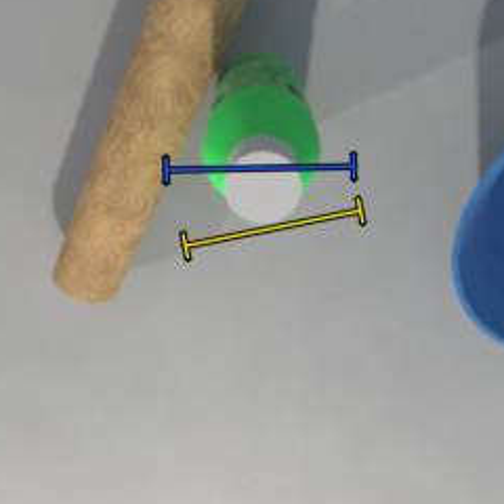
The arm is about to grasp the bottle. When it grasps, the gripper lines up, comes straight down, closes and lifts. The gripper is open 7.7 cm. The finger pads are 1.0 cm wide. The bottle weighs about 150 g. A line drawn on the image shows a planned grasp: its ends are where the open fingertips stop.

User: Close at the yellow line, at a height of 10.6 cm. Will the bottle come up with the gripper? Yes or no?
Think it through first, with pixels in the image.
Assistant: Open fingertips: [185, 245] and [360, 210]
Way in: clear.
Between the pads: nothing. They close 0.7 cm to the side of it.
Answer: No
